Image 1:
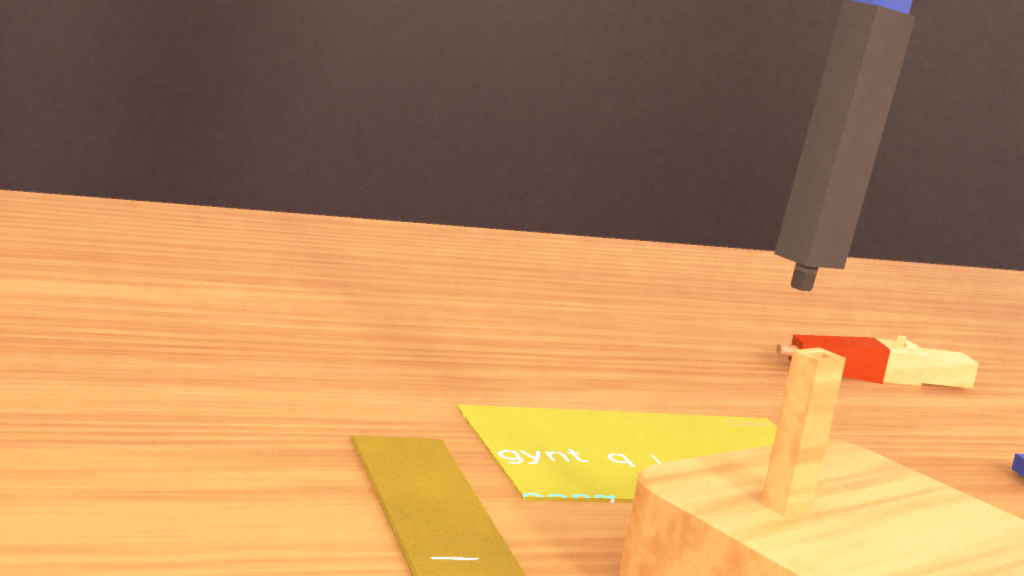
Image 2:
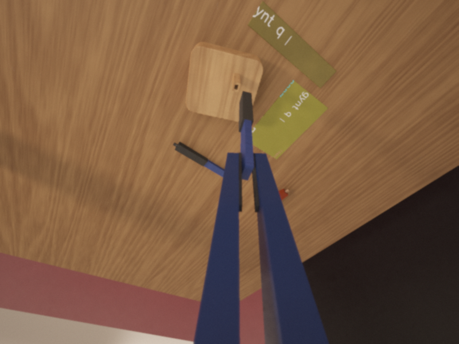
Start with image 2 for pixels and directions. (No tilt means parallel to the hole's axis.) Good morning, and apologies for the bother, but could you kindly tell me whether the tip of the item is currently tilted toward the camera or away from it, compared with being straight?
Toward

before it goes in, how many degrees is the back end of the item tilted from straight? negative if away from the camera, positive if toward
-4°

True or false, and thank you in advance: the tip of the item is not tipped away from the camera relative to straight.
True

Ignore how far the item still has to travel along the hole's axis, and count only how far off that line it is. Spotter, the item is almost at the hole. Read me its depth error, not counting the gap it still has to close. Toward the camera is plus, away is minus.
-4 mm

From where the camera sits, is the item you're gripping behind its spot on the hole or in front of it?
Behind

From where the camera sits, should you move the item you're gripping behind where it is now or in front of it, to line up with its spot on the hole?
In front

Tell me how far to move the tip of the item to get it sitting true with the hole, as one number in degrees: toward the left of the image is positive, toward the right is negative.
2°

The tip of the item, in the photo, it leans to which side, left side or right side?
right

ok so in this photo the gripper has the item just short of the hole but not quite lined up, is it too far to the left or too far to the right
too far to the right

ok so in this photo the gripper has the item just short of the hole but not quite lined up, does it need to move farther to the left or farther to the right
farther to the left
